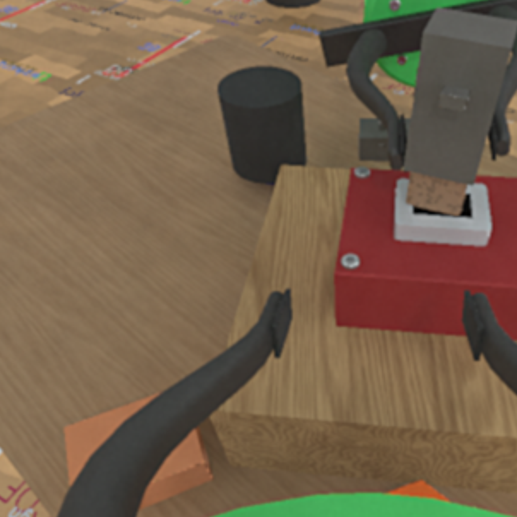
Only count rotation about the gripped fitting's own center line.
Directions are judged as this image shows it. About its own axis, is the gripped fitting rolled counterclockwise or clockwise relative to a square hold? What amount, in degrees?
clockwise, 14°
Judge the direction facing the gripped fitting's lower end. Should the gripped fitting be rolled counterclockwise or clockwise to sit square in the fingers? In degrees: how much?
clockwise, 14°
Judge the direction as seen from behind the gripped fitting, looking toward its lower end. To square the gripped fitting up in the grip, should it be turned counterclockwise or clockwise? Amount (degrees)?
counterclockwise, 14°
